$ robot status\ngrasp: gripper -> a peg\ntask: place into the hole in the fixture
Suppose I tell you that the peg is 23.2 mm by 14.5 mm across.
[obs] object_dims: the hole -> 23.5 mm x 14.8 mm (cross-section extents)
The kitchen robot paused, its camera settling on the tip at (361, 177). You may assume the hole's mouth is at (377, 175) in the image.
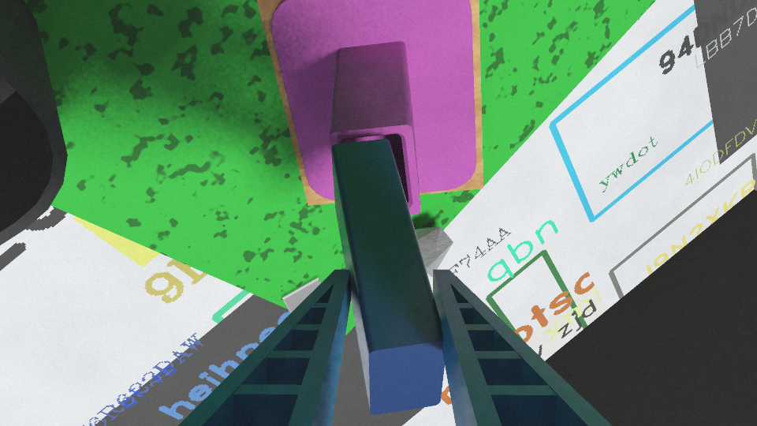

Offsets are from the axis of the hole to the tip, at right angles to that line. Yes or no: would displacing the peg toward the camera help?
No
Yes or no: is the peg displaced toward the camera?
Yes
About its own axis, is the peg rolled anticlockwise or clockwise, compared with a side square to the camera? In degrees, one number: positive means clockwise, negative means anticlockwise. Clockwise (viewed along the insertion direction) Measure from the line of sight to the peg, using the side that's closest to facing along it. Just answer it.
8.0
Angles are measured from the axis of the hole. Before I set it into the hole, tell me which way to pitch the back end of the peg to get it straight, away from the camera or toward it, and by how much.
Toward the camera by 3.8°
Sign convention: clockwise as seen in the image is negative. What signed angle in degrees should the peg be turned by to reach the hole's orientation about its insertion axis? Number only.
6.3
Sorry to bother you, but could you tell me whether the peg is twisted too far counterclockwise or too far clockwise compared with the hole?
Clockwise
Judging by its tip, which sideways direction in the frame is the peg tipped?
Left
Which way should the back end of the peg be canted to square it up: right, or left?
It should be canted left.
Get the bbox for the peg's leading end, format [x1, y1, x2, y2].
[330, 138, 390, 213]
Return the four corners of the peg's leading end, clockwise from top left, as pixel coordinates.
(330, 144), (390, 138), (389, 206), (335, 213)
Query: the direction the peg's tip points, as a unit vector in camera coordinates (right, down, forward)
[-0.16, -0.70, 0.70]
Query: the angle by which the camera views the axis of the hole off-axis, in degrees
37.6°
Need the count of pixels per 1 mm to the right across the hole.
3.8
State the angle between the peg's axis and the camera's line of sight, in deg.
42.3°
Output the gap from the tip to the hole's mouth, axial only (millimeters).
4 mm
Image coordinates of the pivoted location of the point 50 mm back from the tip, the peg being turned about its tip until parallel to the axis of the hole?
(358, 332)
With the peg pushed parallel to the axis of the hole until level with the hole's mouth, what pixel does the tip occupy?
(361, 168)
